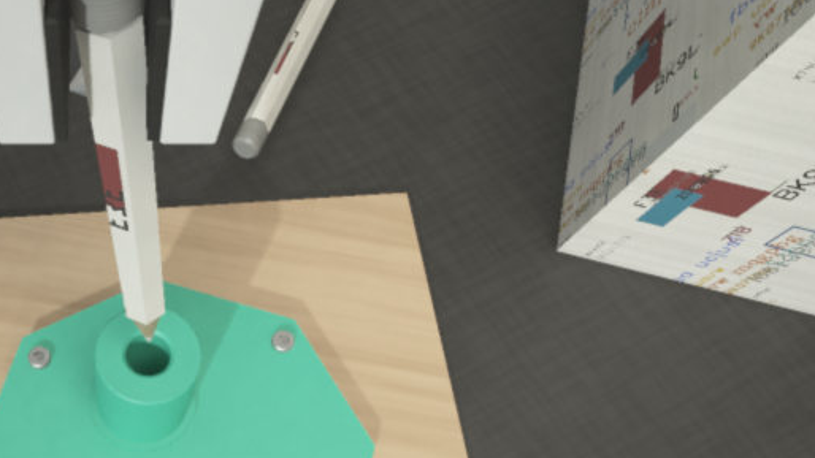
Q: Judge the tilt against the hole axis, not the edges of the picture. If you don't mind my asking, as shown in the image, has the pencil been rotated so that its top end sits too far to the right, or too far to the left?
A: Its top end sits 7° too far to the left.

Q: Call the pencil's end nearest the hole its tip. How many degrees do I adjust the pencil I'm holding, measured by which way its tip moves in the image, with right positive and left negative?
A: -7°

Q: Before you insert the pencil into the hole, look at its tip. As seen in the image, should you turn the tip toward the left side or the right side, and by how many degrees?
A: The left side, 7 degrees
